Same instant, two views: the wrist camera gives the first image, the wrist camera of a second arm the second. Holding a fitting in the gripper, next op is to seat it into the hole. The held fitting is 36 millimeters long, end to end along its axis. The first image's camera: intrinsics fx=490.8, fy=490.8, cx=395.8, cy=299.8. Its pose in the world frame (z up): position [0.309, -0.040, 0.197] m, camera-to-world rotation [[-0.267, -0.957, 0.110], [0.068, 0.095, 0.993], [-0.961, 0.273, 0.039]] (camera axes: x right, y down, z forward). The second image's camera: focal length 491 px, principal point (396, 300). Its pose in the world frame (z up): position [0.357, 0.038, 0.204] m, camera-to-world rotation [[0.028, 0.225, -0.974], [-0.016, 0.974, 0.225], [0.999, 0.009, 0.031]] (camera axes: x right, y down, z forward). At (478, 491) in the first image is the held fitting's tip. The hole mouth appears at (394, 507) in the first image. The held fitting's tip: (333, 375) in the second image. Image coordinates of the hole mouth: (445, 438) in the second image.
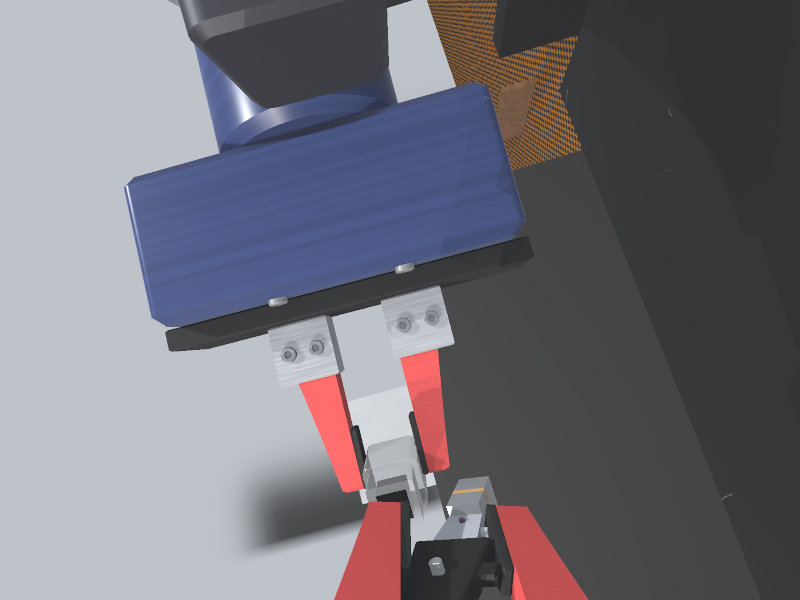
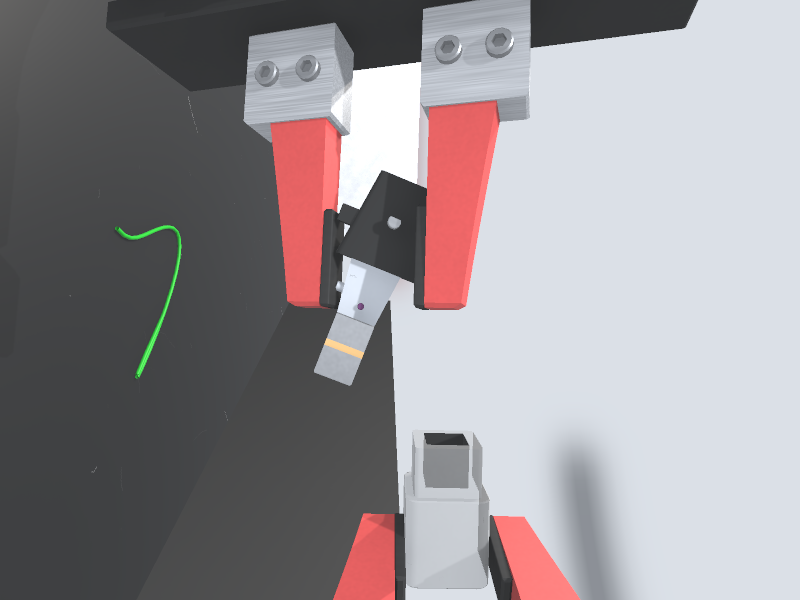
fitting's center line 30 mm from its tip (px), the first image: (439, 591)
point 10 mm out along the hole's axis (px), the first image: (393, 531)
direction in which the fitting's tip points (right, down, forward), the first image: [0.36, -0.18, 0.91]
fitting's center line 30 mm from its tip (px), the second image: (396, 216)
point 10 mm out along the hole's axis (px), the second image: (446, 385)
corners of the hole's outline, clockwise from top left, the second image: (423, 432), (463, 433), (469, 445), (426, 444)
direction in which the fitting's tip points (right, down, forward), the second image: [-0.37, 0.93, 0.02]
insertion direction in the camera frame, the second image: [-0.02, 1.00, 0.01]
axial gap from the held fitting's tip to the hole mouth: 12.5 mm
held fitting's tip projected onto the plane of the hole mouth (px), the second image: (331, 446)
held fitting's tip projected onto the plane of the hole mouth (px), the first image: (471, 465)

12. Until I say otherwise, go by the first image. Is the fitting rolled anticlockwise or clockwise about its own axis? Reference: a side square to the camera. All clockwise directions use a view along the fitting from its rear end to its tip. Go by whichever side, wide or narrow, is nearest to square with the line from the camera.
anticlockwise

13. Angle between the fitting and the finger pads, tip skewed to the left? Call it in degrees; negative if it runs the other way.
-21

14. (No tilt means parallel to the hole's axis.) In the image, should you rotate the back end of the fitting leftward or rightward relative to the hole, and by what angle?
Rightward, 20°

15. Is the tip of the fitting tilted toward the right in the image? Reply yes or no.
yes

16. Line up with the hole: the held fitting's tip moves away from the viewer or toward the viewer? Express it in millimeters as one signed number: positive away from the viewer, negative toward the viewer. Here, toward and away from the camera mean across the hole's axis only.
8.9

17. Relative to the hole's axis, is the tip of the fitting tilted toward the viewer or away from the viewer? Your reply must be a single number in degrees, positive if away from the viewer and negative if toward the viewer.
-2

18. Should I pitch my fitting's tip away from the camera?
Yes.

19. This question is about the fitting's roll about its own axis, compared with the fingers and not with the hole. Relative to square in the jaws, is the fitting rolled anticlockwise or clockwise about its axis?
anticlockwise

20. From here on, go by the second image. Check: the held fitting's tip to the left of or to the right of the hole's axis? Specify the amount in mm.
left, 20.7 mm

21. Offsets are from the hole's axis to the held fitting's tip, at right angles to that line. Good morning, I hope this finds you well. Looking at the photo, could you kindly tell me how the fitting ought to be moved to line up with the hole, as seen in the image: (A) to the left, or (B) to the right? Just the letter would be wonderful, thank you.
B
